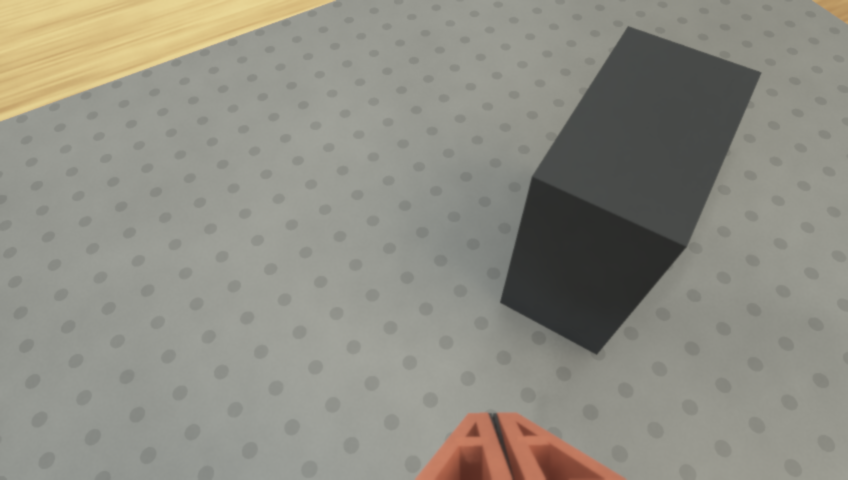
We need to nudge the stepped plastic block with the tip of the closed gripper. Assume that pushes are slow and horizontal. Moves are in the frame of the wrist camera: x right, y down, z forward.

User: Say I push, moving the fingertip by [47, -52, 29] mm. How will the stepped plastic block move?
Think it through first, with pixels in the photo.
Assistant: The push goes from [492, 459] to [678, 185].
In the photo, it goes mostly up.
The center of mass is at [619, 190]. Projected to the push's height, it's at [659, 111].
The push's line passes right of the center of mass.
Pushing up, right of the center of mass, turns it counterclockwise.
Answer: It slides, and turns counterclockwise by about 10° (seen from above).
